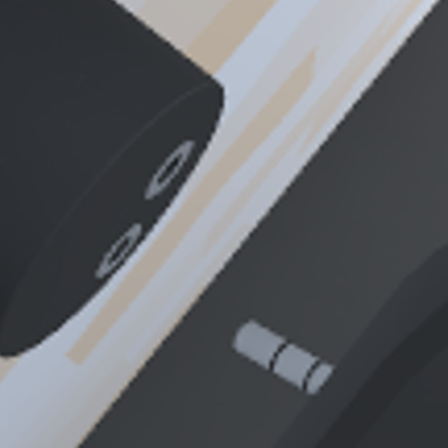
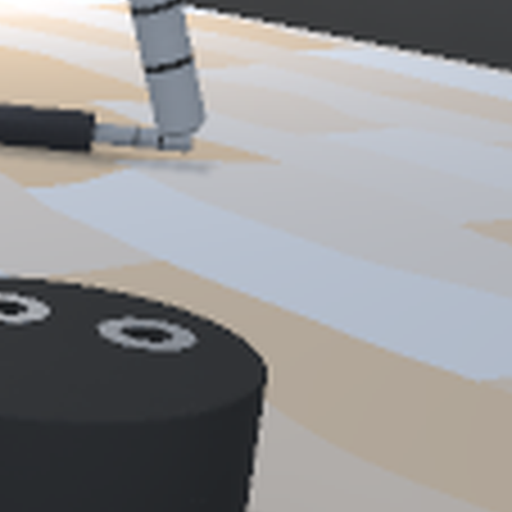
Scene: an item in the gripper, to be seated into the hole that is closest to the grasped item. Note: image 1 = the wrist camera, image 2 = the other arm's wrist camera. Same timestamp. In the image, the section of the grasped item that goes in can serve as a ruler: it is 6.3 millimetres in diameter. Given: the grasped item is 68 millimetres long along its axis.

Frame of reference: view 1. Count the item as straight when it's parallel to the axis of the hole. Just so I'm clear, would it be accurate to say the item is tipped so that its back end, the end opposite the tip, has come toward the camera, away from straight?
Yes

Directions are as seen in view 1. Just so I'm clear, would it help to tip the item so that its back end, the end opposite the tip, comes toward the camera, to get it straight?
No

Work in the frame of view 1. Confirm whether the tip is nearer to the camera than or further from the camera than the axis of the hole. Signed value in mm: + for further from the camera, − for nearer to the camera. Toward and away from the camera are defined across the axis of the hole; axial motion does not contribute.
2.6

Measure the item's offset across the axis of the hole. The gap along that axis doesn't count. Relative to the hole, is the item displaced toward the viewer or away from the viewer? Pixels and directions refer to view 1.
Away from the viewer
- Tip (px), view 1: (241, 333)
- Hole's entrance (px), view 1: (119, 250)
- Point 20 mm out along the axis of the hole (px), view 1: (208, 315)
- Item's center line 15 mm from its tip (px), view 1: (305, 371)
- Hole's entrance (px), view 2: (147, 333)
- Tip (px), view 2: (182, 130)
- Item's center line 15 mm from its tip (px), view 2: (158, 18)
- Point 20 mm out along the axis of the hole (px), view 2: (166, 185)
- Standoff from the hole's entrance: 26.7 mm
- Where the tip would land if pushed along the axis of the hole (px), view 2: (156, 329)
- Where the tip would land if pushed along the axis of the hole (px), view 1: (124, 248)
